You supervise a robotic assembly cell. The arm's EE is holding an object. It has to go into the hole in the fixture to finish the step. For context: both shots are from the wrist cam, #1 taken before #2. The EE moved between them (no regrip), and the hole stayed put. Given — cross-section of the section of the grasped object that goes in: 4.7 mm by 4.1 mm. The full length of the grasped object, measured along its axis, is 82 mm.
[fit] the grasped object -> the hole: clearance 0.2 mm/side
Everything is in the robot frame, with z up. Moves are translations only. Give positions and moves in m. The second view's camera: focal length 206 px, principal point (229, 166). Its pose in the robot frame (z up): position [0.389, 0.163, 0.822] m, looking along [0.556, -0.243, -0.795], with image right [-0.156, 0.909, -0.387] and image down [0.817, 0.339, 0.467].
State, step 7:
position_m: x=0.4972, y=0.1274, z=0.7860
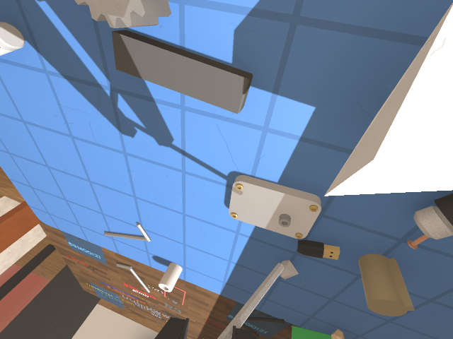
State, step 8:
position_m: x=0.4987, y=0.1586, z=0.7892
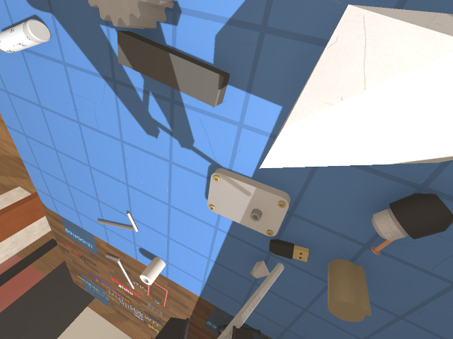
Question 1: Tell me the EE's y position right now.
0.1586 m
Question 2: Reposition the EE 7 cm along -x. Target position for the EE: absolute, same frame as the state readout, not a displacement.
x=0.4287, y=0.1586, z=0.7892
